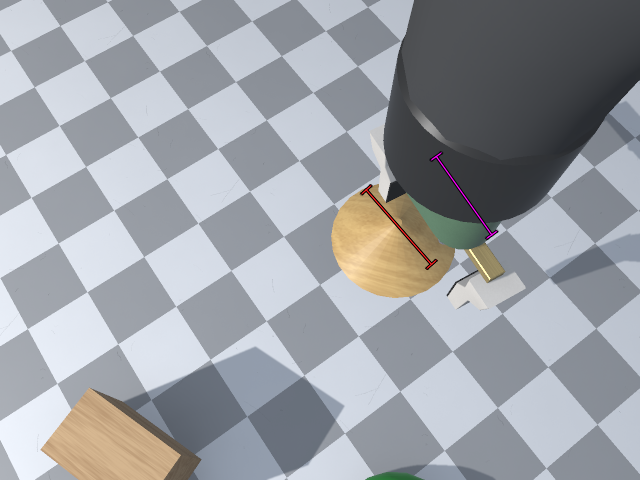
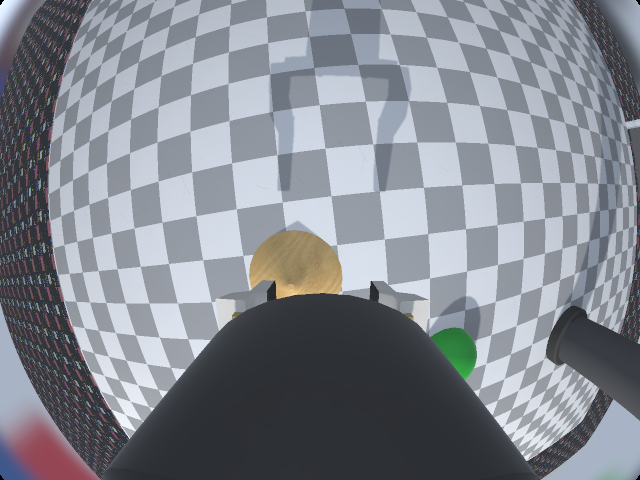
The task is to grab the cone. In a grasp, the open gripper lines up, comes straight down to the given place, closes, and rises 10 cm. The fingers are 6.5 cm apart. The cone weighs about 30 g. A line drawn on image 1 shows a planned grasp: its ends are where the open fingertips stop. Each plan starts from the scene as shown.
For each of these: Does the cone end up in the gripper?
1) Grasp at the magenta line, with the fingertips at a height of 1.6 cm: No
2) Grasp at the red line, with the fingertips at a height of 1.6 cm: No
